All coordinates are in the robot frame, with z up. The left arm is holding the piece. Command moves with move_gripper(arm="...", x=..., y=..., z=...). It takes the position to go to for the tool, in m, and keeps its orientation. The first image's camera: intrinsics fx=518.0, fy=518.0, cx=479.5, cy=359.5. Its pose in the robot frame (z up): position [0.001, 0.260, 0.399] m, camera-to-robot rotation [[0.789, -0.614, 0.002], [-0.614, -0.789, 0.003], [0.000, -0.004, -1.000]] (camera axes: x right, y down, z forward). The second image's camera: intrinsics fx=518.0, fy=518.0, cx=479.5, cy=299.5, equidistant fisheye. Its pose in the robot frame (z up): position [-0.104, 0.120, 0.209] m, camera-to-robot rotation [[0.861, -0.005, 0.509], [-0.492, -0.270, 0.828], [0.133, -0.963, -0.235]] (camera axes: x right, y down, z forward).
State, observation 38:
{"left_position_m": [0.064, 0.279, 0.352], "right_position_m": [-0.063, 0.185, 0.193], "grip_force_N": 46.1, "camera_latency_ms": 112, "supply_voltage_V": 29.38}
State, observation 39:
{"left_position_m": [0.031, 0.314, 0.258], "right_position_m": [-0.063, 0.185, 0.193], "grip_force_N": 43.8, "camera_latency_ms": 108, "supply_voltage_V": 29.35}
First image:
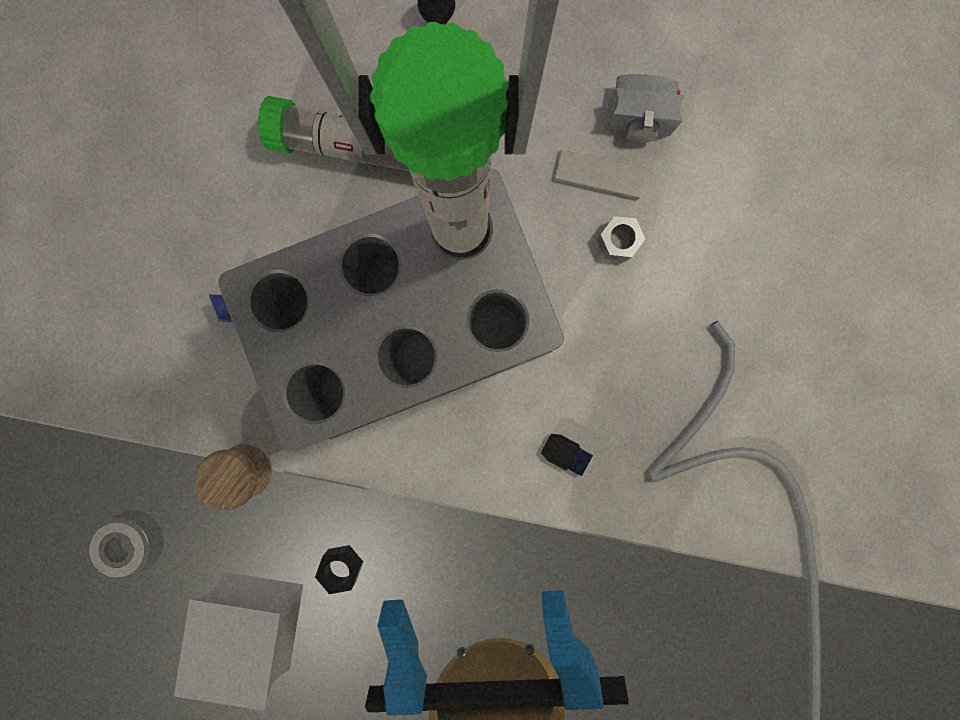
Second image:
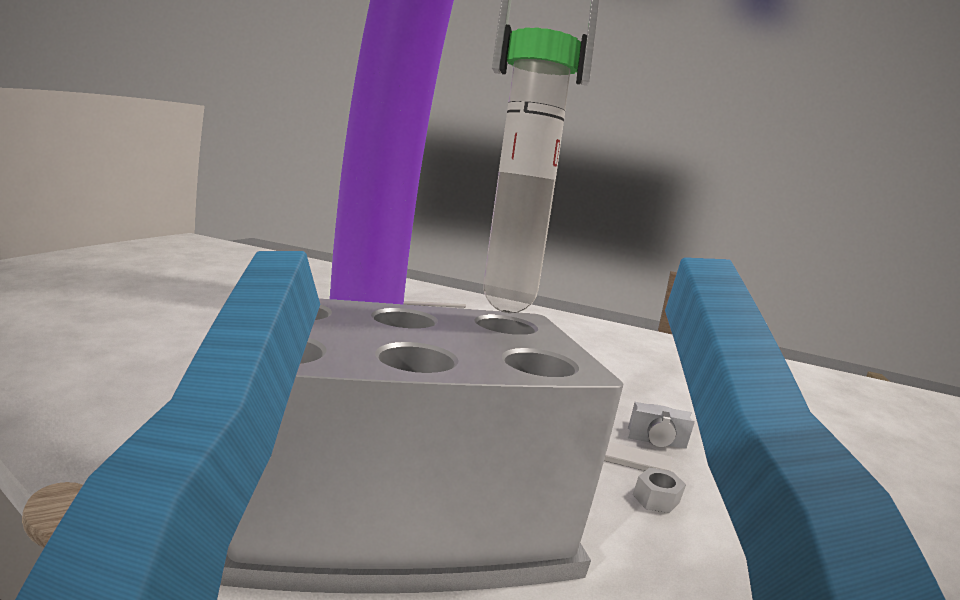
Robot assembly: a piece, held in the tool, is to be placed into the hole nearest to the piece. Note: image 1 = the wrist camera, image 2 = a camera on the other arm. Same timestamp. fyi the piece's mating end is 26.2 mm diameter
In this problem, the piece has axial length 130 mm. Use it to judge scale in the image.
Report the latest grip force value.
43.8 N
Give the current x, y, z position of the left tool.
[0.031, 0.314, 0.258]
